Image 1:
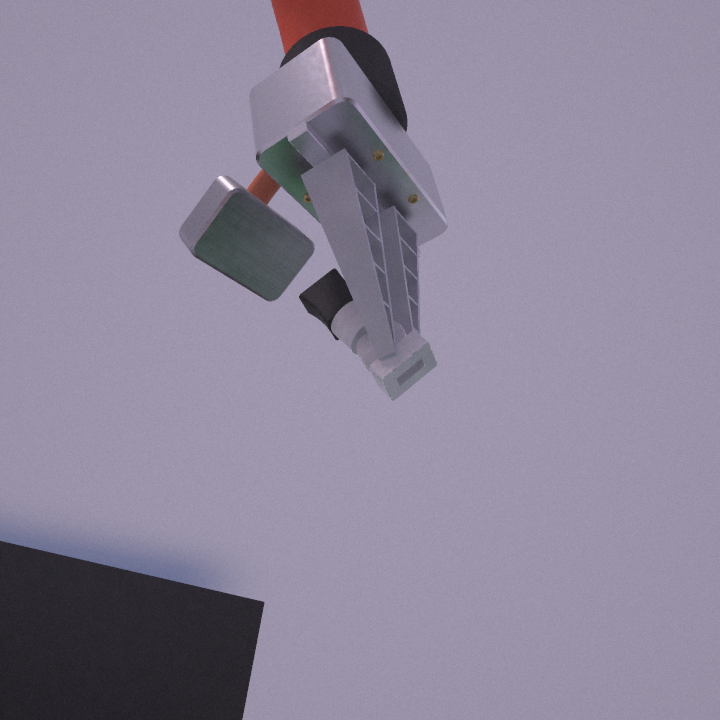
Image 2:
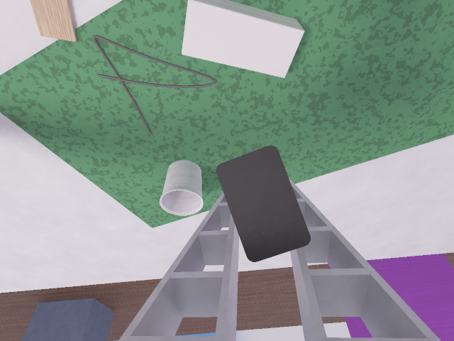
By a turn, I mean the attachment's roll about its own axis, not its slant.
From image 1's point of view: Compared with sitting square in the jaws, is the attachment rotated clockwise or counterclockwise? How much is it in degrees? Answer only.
Clockwise, 16°
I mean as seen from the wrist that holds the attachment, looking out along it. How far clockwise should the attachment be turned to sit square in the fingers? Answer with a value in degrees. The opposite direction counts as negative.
16
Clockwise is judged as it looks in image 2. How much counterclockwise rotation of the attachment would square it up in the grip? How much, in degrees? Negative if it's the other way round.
-16
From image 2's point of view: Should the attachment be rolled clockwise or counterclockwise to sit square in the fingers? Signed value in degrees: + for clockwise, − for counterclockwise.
16
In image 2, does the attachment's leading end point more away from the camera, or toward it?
Away
